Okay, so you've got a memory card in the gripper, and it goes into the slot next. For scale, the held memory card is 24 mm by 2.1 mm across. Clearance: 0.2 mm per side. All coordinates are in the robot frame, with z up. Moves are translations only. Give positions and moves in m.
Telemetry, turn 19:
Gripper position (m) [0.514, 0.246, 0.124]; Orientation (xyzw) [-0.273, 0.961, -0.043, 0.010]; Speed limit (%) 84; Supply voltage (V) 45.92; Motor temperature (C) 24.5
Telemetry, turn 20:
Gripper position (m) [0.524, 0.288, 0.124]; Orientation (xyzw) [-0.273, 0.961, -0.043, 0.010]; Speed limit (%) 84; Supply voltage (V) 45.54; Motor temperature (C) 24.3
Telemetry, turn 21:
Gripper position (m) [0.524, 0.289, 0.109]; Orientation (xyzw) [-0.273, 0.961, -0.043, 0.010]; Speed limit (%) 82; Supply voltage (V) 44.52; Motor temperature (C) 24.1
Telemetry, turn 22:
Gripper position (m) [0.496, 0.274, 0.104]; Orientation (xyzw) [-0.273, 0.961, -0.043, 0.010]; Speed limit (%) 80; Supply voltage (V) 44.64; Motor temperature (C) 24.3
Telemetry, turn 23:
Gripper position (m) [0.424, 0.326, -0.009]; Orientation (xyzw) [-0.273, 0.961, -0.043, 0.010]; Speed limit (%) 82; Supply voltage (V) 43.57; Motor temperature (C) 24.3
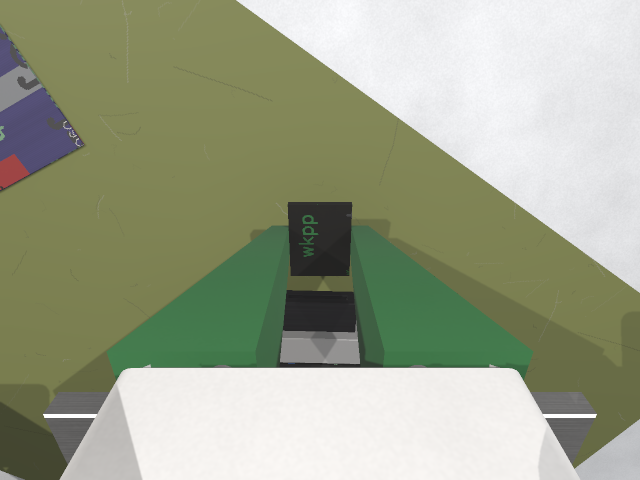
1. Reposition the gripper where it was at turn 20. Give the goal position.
[0.524, 0.288, 0.124]
